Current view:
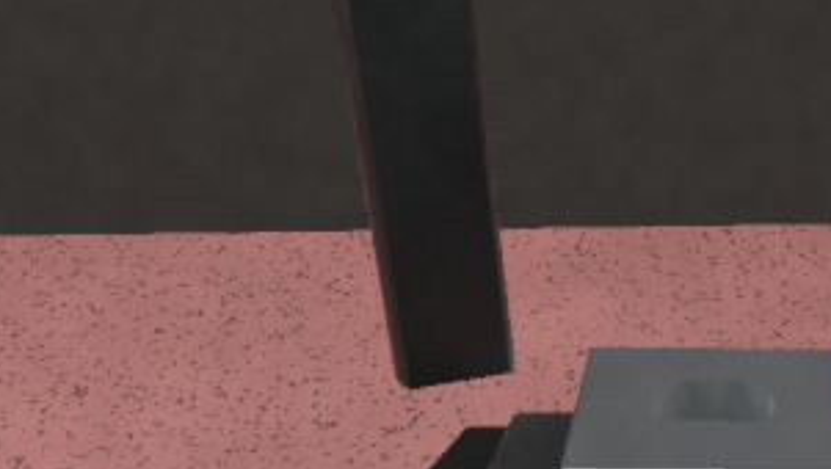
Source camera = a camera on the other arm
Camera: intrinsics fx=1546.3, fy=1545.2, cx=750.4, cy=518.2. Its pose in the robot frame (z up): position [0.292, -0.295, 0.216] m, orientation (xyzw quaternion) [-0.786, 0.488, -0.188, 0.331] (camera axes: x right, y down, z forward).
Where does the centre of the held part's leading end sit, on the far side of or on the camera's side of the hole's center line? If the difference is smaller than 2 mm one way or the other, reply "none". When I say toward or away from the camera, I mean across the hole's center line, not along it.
Far side
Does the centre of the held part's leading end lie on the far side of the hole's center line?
Yes
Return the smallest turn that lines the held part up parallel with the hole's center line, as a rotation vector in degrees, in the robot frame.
[2, 1, -1]
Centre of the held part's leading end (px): (455, 367)
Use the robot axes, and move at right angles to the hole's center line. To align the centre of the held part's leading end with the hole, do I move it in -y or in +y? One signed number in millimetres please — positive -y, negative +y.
19
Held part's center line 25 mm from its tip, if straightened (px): (422, 51)
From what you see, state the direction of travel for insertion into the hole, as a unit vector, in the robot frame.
[-0.23, -0.08, -0.97]
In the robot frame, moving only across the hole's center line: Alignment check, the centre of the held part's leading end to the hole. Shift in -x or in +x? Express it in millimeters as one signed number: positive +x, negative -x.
9
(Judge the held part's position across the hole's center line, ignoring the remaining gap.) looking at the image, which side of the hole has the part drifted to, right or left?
left
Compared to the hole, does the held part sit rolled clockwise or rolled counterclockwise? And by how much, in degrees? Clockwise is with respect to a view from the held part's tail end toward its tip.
Counterclockwise, 19 degrees
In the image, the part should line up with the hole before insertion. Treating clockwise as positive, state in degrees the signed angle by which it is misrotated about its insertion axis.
-19°
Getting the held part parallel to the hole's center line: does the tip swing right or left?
Left
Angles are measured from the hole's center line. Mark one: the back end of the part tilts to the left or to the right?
left
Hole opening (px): (714, 405)
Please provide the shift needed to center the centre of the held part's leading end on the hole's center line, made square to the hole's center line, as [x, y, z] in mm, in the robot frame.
[9.3, -18.6, -0.7]
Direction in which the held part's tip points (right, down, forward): [0.03, 0.86, 0.51]
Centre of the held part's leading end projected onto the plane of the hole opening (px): (458, 402)
